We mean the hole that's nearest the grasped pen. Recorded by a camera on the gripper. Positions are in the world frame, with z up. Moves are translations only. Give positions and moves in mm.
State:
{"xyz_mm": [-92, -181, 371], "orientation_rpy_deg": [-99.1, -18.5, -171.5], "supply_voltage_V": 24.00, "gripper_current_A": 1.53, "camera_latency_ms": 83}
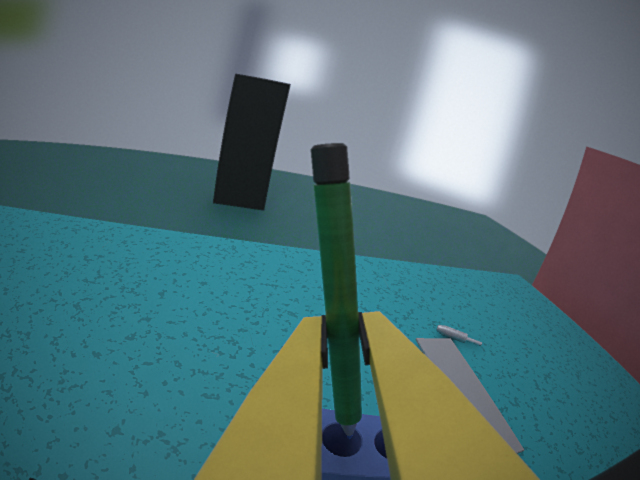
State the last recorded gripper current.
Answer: 1.53 A
